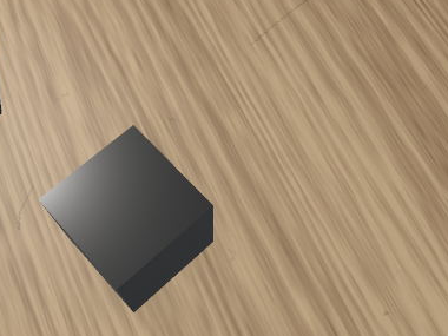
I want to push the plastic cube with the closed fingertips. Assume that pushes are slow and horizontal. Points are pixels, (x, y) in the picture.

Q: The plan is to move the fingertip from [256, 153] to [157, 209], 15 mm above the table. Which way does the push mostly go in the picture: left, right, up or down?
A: left

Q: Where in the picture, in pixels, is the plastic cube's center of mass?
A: [133, 222]

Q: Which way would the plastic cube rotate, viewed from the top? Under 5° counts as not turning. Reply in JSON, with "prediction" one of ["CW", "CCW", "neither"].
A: {"prediction": "neither"}
